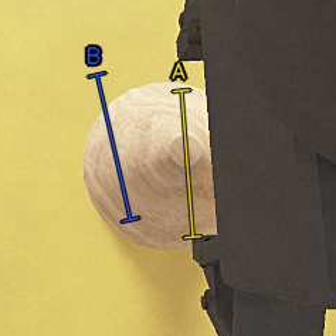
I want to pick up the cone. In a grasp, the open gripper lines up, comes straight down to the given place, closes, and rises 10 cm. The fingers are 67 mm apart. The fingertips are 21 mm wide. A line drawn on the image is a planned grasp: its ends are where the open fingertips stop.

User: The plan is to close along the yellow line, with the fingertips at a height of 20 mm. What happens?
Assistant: It slips out of the fingers as they lift.
